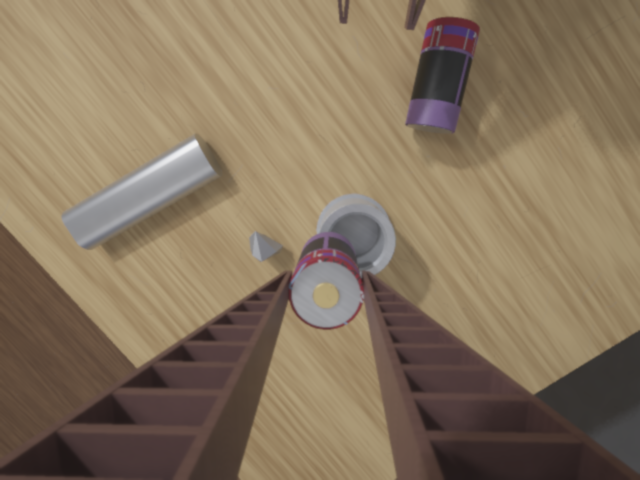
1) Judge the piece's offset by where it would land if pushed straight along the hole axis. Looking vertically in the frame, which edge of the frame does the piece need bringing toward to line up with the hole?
The top edge
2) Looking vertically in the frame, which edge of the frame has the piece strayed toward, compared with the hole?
The bottom edge
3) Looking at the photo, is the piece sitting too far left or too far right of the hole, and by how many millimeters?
Too far left, 14 mm
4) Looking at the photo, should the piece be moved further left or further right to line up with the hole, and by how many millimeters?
Further right, 14 mm
